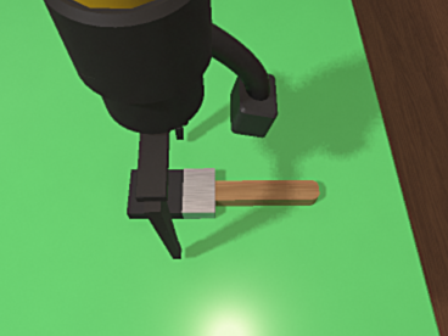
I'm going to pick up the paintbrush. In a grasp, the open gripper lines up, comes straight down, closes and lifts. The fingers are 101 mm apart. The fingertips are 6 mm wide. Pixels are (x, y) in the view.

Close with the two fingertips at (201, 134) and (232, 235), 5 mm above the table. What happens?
It's held firmly, and lifts cleanly.
